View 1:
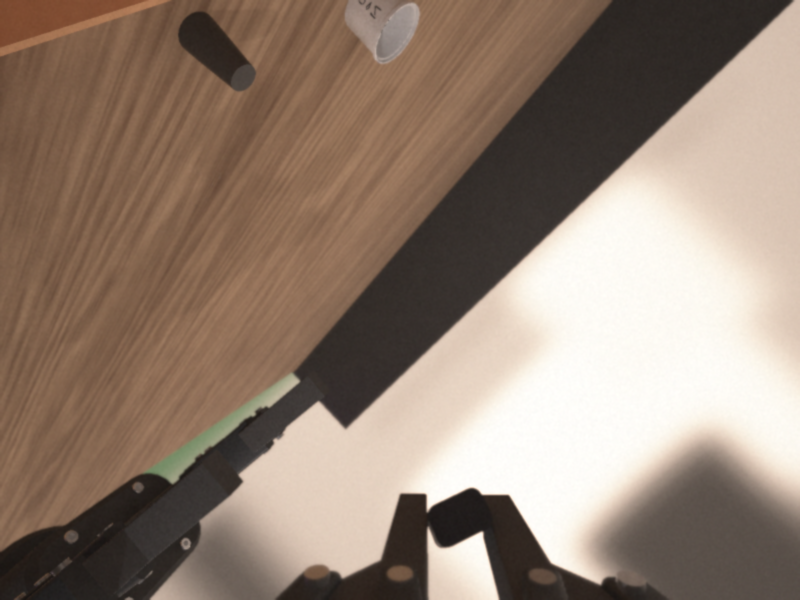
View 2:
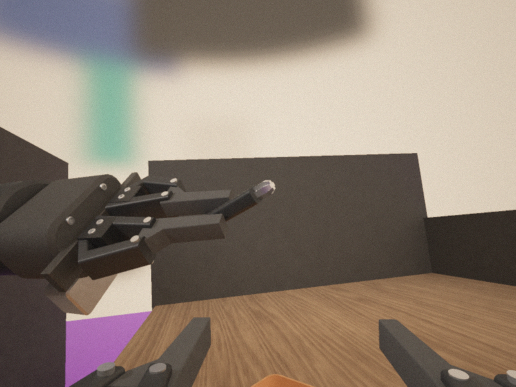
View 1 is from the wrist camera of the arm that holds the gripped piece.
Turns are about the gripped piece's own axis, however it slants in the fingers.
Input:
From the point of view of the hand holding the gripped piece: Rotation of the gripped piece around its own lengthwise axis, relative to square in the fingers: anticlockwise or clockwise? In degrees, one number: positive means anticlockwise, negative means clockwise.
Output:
+24
